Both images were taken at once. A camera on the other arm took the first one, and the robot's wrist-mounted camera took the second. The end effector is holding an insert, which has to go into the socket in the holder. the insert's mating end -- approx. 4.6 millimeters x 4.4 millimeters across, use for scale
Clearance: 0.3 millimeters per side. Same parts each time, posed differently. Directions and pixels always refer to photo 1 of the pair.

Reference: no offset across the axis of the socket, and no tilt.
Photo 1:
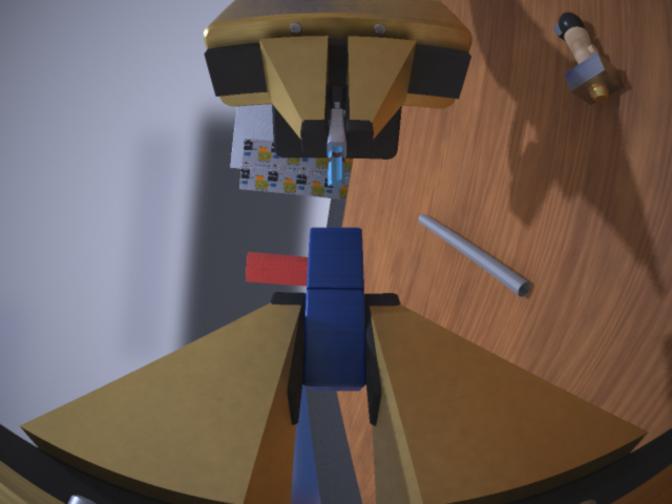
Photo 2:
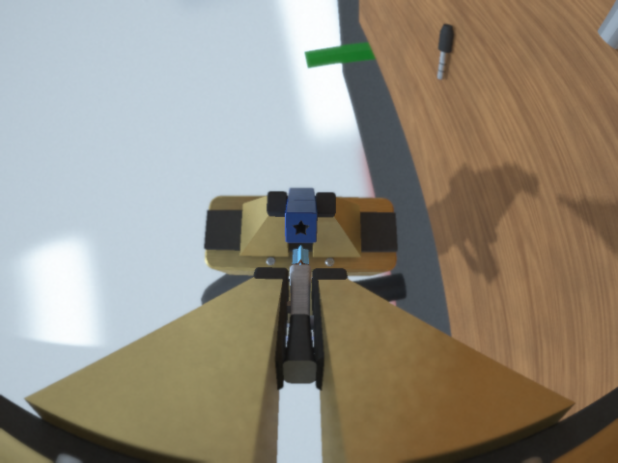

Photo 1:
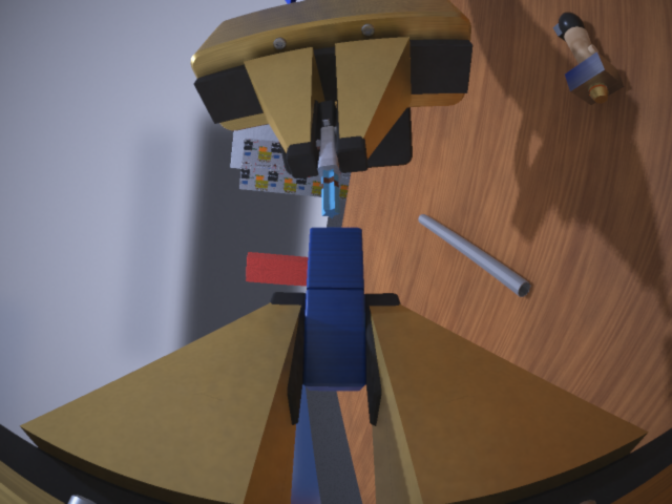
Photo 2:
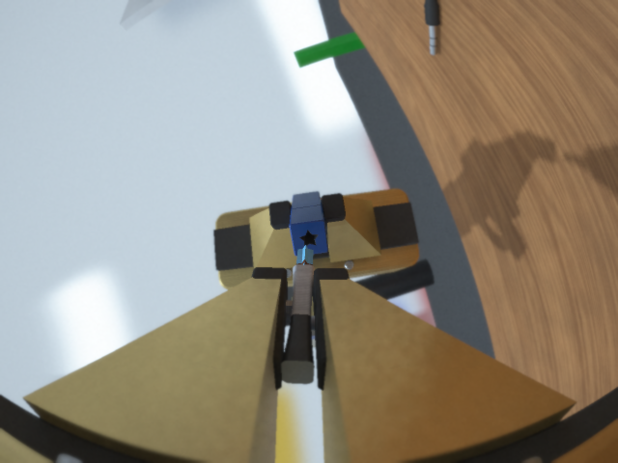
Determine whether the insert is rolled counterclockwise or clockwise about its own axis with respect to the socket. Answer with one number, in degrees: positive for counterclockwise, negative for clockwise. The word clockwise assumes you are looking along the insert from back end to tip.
-9.5
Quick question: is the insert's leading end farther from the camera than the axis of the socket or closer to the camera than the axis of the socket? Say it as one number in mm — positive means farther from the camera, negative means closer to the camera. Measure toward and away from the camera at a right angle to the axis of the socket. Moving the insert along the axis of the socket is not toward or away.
-0.4
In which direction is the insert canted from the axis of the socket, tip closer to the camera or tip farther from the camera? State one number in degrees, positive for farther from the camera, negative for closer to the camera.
-0.2
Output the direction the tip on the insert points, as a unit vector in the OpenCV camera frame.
[0.03, 0.87, -0.50]
